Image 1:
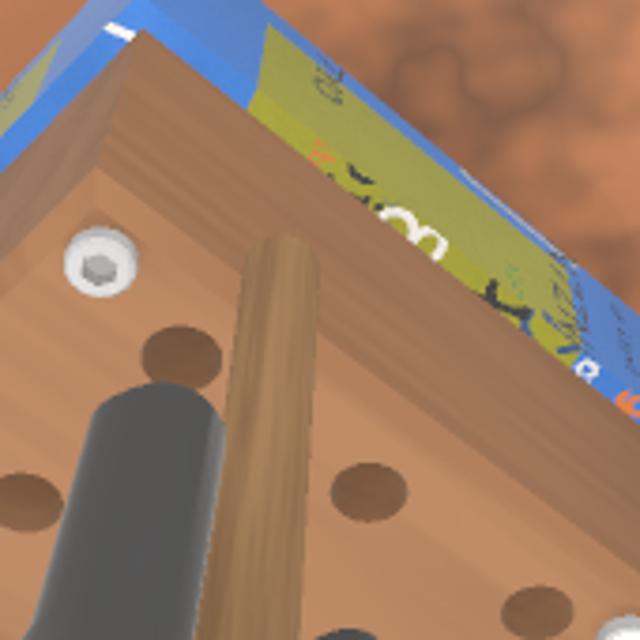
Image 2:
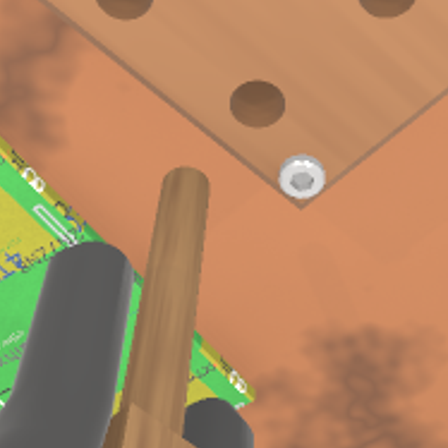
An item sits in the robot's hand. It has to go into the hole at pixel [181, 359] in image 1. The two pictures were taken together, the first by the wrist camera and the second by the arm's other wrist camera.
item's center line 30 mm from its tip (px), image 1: (255, 546)
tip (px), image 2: (186, 186)
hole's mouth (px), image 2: (257, 104)
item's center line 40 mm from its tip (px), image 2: (148, 435)
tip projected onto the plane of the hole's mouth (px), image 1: (283, 249)
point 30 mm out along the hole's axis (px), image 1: (130, 631)
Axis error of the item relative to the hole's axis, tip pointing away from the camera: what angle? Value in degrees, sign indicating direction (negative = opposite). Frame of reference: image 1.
-2
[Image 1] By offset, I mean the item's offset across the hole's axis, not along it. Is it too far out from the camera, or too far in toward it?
Too far in toward the camera, 12.8 mm.
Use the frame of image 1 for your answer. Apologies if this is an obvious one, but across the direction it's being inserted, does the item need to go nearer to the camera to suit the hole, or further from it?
further
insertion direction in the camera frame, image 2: [0.02, -0.46, 0.89]
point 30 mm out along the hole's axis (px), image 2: (252, 265)
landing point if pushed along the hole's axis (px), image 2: (187, 175)
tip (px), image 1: (281, 266)
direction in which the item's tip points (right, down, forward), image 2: [0.02, -0.42, 0.91]
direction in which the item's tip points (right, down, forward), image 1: [-0.02, -0.47, 0.88]
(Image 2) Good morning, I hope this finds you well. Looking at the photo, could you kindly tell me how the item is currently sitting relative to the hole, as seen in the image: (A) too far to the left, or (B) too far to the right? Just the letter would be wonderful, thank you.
A
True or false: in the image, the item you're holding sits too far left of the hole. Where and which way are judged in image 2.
True
